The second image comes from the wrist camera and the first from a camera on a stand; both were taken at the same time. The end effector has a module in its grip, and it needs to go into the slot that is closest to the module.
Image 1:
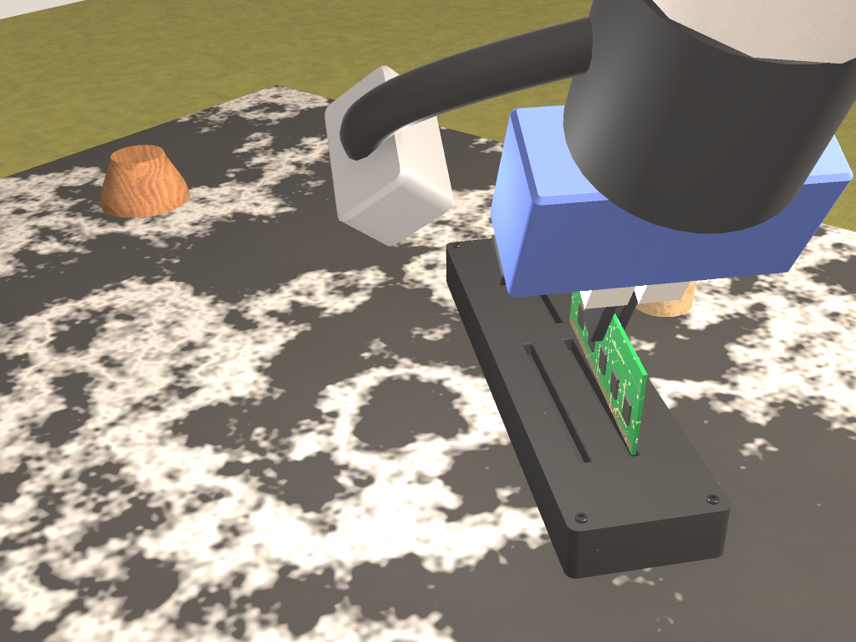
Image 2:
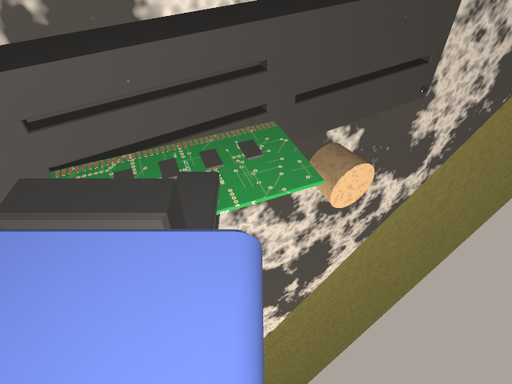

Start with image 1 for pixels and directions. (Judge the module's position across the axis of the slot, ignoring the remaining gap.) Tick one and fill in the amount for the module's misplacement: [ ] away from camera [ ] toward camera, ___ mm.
Toward camera, 1 mm
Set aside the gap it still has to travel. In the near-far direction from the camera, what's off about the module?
It's too near the camera.
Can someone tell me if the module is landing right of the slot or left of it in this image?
It's landing right of it.
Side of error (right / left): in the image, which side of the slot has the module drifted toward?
Right
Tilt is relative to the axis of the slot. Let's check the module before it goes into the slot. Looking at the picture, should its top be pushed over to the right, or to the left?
Left
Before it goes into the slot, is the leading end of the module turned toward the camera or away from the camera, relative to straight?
away
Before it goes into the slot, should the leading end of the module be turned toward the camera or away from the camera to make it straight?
toward
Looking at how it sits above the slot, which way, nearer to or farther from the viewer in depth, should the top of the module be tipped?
Away from the viewer
